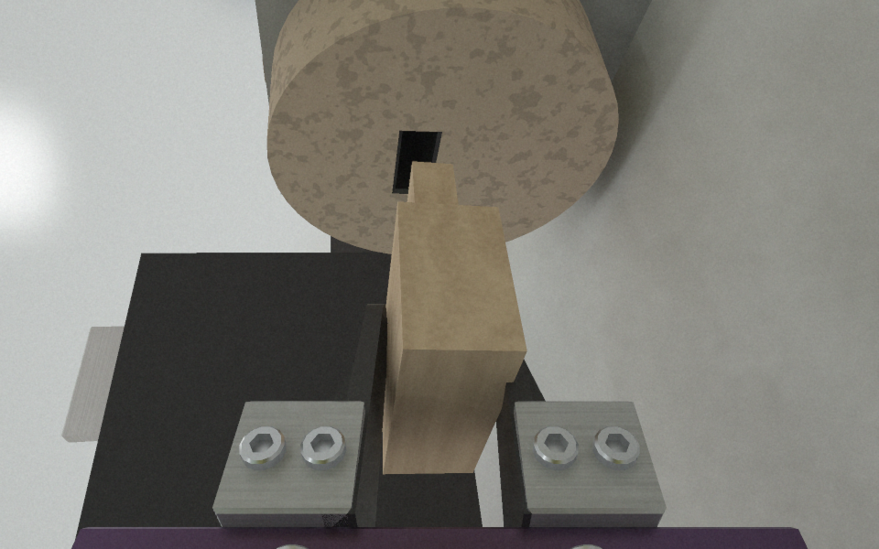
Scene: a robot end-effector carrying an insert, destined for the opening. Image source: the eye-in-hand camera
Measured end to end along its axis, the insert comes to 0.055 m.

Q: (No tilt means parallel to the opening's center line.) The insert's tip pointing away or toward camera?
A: away
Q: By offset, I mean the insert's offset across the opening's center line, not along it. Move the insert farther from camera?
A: Yes
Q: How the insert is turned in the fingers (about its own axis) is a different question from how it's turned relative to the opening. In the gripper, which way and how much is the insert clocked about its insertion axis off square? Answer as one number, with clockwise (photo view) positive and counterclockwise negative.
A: 7.8°
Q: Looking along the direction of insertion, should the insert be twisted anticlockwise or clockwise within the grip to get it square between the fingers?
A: anticlockwise
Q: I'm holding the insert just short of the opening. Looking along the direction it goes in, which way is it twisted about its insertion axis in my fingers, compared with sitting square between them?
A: Clockwise
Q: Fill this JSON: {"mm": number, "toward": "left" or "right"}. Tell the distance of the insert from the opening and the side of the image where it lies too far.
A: {"mm": 2, "toward": "right"}
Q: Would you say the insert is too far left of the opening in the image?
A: No
